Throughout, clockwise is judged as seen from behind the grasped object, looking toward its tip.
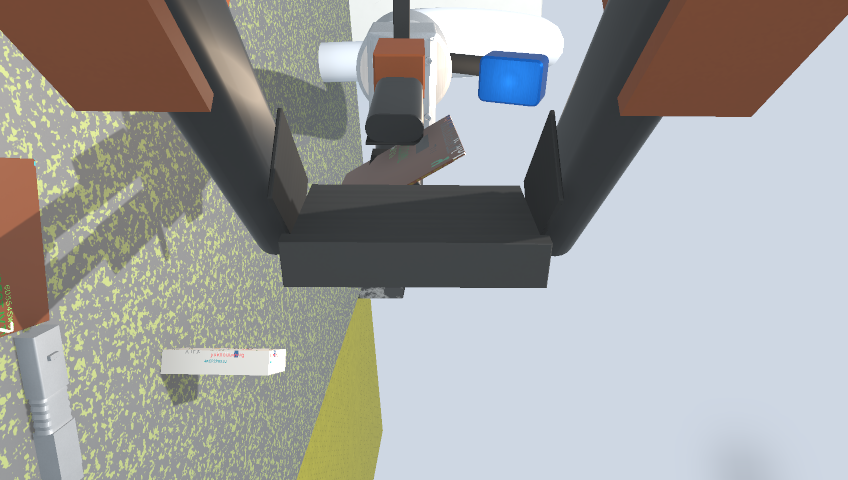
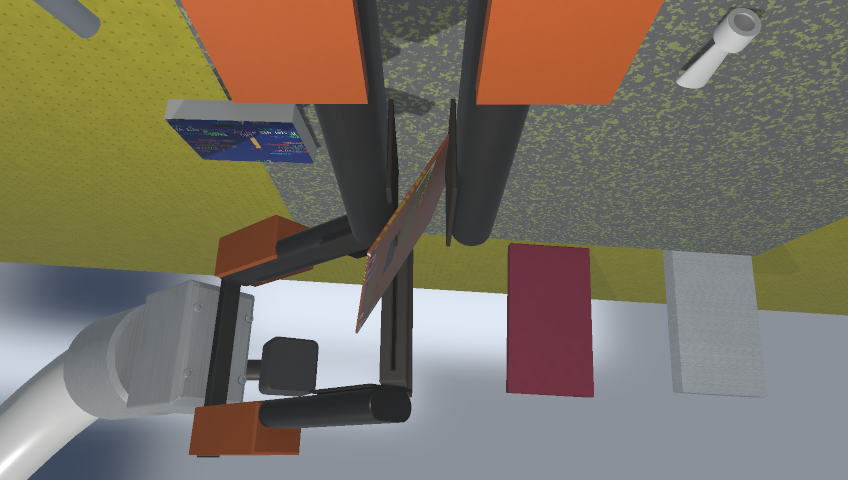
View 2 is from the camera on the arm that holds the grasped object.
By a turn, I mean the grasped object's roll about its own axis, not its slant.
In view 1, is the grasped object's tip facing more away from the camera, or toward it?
Toward
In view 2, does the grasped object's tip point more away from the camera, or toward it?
Away
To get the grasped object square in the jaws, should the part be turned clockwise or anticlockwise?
Anticlockwise
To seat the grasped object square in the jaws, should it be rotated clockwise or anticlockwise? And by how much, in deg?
Anticlockwise, 30°
